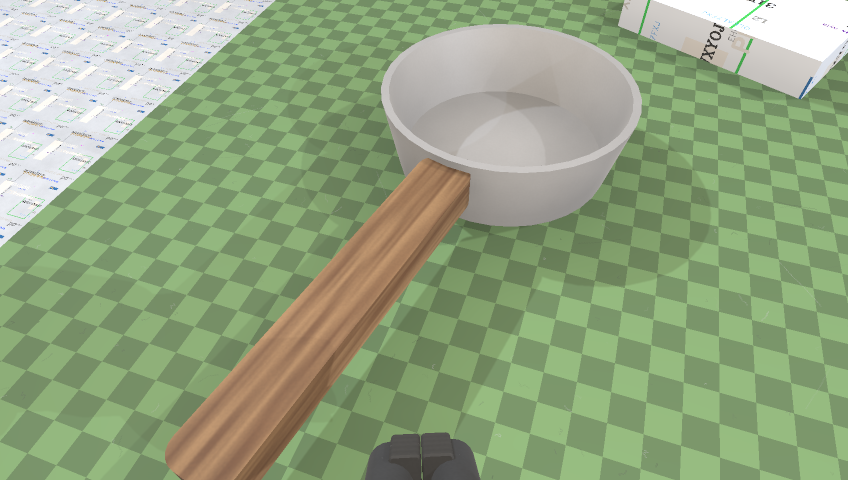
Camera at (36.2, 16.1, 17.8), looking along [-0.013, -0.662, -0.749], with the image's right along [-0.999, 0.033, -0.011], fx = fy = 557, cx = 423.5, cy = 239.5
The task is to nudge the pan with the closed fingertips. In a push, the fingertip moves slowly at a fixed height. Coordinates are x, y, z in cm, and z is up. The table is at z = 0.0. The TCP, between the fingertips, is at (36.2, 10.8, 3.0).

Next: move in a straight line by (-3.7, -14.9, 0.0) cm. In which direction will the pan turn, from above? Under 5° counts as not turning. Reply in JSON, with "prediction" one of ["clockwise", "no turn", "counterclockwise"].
{"prediction": "no turn"}

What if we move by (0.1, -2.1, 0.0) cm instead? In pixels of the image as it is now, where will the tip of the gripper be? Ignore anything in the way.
(414, 389)

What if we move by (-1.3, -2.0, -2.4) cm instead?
(460, 423)

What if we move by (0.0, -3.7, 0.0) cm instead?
(417, 338)

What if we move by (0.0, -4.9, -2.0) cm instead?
(418, 338)
